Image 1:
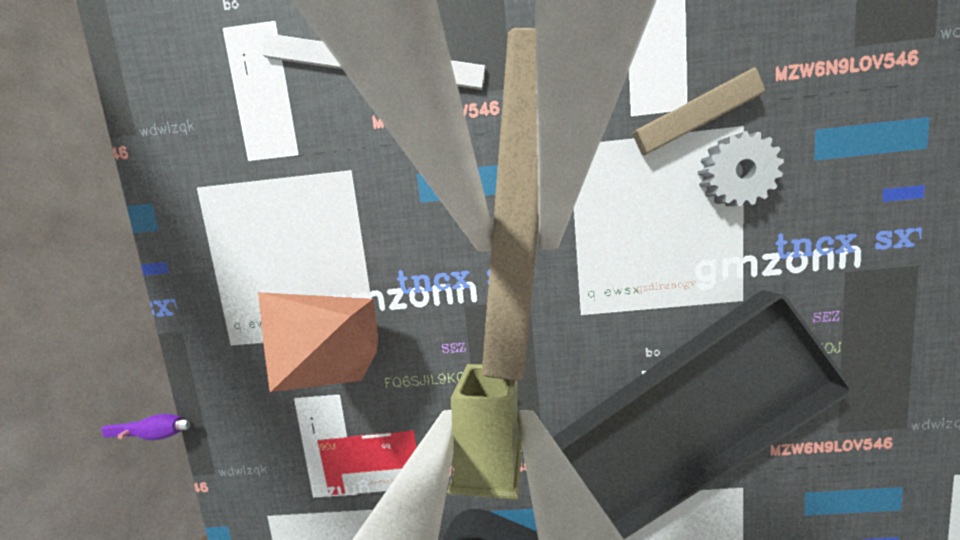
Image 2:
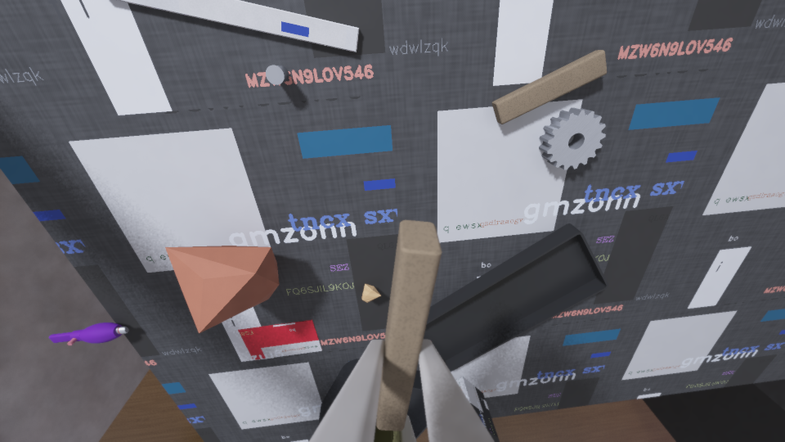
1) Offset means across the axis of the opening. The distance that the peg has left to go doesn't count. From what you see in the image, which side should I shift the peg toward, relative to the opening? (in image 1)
The left
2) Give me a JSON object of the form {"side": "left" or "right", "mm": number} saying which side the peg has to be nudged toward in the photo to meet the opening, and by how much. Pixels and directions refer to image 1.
{"side": "left", "mm": 5.2}
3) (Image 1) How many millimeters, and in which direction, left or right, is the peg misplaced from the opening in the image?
5.2 mm, right
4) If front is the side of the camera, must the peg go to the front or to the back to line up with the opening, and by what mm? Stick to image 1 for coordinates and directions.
To the front, 2.3 mm.
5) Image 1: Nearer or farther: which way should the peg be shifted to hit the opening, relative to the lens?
Nearer
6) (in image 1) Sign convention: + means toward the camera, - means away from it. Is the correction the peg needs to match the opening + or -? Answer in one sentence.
The correction is +.
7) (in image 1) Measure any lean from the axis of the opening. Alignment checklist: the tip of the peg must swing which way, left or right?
right
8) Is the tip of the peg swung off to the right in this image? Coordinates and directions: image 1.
No.
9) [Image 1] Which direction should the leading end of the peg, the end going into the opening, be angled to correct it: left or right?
right
